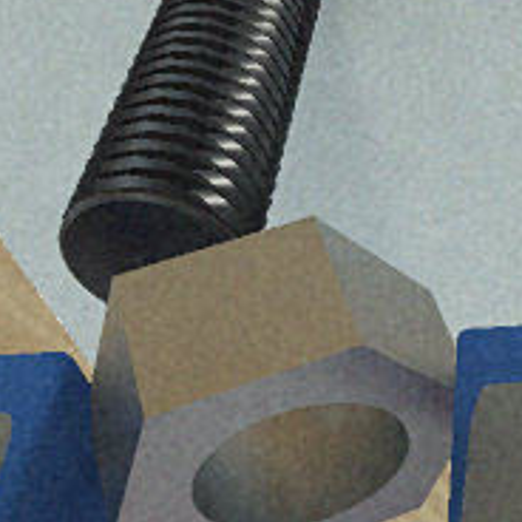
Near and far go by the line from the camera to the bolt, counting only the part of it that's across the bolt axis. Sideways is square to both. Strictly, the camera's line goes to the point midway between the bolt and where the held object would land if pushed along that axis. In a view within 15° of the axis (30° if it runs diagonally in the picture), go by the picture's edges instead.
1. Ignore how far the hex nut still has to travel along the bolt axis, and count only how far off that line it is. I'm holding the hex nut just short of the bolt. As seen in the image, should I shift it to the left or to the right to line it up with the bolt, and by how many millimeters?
To the left, 8 mm
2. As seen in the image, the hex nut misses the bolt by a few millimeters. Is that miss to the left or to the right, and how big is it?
To the right, 8 mm
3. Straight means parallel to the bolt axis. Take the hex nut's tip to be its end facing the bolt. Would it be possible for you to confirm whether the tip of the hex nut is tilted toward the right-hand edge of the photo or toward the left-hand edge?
It is tilted toward the left-hand edge.
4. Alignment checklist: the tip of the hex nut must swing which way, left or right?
right
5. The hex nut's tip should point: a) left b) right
b
